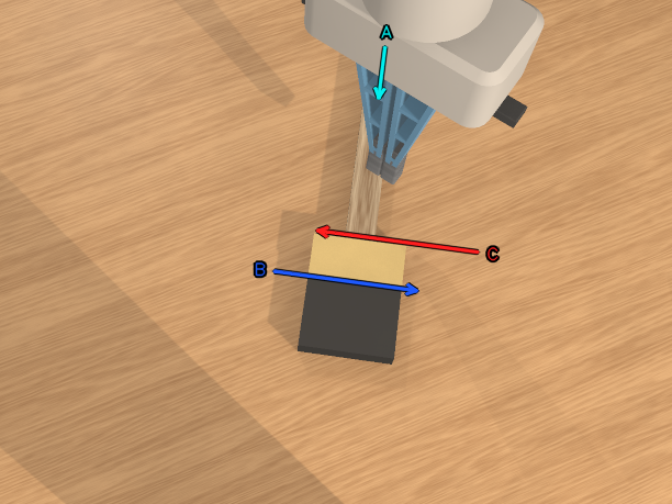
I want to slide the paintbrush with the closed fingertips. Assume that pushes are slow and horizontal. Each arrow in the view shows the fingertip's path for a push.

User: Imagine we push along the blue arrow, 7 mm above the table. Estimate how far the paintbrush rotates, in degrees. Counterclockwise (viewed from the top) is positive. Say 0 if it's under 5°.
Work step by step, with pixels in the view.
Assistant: The push goes from [274, 271] to [416, 290].
In the view, it goes mostly right.
The center of mass is at [359, 240].
The push's line passes below the center of mass.
Pushing right, below the center of mass, turns it counterclockwise.
Answer: 36
